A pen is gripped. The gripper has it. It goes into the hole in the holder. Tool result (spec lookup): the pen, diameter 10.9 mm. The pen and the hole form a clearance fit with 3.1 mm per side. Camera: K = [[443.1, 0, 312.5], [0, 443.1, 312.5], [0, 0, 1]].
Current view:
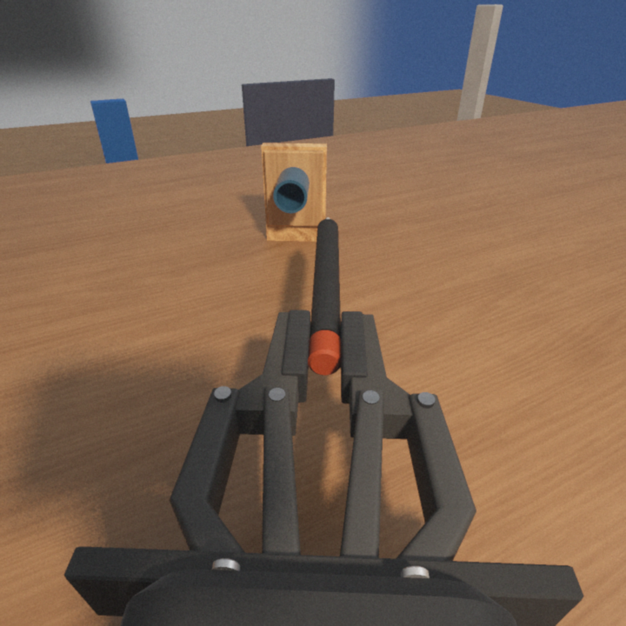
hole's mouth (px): [290, 197]
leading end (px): [328, 218]
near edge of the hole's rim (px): [291, 183]
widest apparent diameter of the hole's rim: 29 px
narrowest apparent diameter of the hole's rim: 27 px
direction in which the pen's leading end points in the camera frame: [0.04, -0.56, 0.83]
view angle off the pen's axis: 22°
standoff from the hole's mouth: 32.5 mm
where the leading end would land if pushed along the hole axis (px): [328, 197]
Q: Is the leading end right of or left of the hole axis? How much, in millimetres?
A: 22.8 mm right
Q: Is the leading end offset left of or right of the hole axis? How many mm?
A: 22.8 mm right
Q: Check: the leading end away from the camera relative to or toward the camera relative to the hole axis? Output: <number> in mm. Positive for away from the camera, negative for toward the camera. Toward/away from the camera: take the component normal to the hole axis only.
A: -3.0
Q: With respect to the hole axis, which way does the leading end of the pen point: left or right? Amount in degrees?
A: 0°
